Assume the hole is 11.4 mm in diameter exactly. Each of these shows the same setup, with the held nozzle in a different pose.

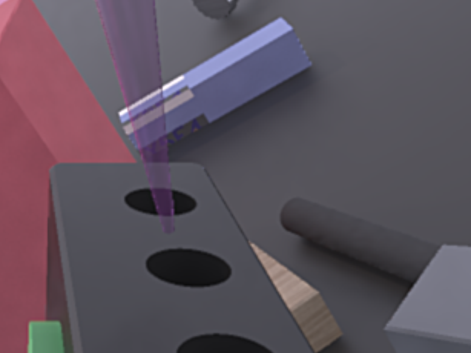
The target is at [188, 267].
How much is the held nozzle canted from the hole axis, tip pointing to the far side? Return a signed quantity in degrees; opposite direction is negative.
11

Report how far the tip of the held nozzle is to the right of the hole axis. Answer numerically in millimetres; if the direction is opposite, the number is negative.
-3
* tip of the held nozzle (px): [169, 230]
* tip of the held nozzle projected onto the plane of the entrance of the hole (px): [164, 280]

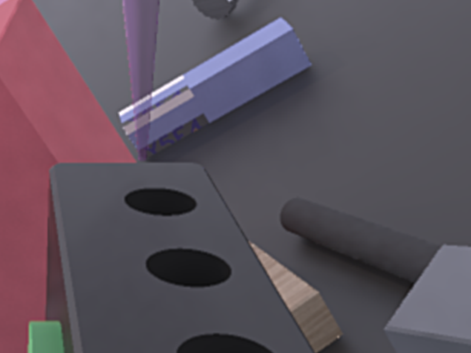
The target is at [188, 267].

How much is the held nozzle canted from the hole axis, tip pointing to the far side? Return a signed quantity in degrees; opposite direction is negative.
6

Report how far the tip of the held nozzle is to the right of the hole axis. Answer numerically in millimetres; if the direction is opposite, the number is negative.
-8
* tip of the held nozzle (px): [142, 159]
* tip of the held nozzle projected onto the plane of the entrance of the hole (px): [141, 174]

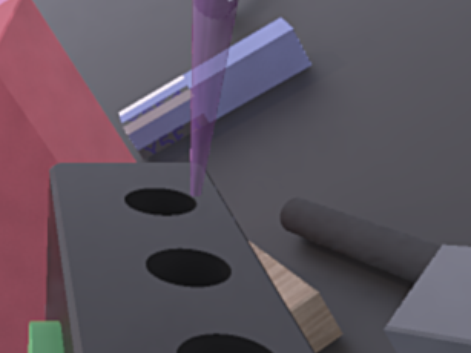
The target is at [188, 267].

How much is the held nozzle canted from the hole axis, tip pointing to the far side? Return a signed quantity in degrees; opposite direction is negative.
0

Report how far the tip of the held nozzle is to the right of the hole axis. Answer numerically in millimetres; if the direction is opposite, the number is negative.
0
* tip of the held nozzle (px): [195, 194]
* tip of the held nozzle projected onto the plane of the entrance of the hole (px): [188, 267]
